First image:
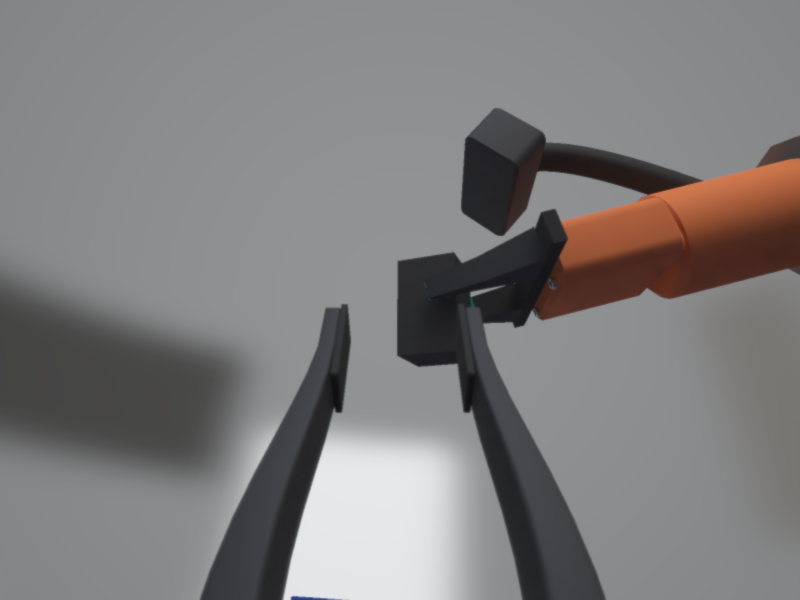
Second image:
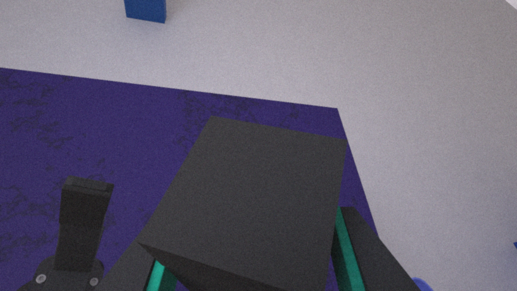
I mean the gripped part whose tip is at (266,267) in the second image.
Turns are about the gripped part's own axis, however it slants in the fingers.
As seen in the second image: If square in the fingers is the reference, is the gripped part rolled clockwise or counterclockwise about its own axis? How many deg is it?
18° clockwise

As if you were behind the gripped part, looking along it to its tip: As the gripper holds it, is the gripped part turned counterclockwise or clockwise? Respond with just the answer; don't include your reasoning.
clockwise

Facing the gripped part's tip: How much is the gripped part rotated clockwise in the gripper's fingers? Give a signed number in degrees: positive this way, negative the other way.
-18
